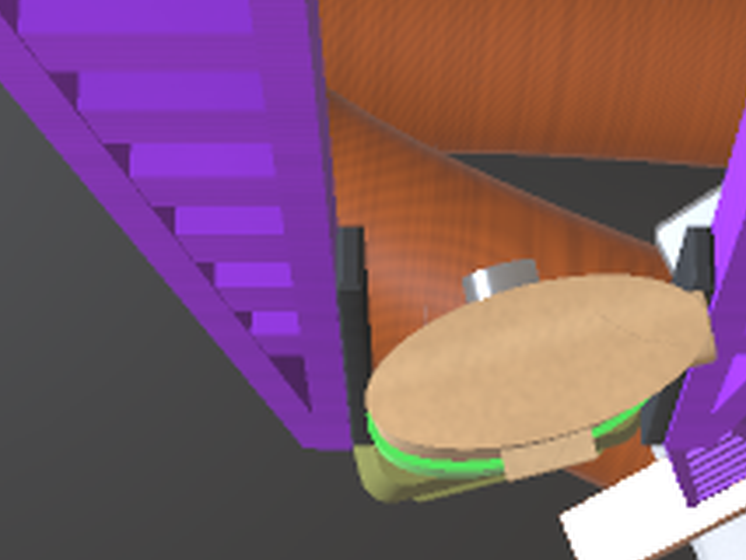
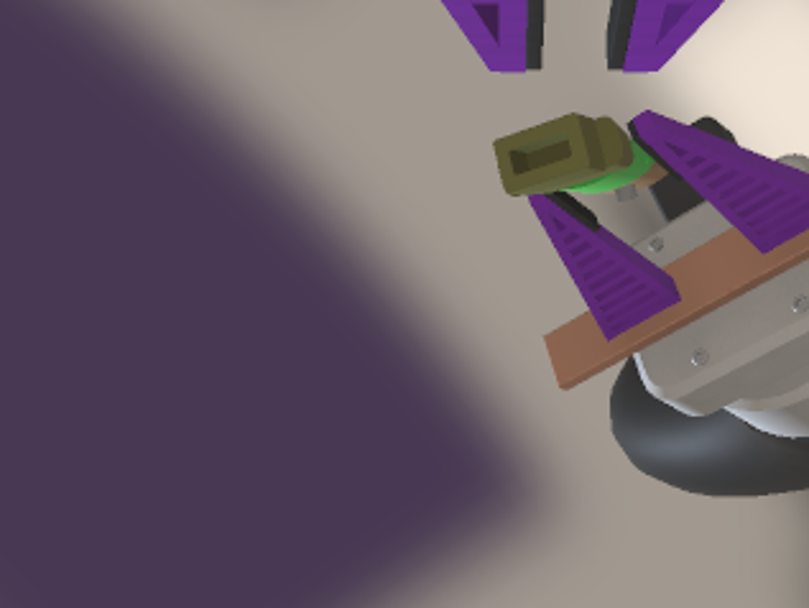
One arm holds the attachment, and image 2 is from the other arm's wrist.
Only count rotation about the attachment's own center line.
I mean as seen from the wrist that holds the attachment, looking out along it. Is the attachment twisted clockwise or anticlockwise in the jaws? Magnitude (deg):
anticlockwise, 14°
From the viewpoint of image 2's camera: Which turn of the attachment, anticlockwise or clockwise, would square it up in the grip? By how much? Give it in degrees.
anticlockwise, 14°
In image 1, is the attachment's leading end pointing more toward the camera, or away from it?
away
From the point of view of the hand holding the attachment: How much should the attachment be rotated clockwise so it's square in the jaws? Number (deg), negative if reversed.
14
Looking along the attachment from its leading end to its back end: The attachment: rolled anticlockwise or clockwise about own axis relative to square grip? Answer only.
clockwise
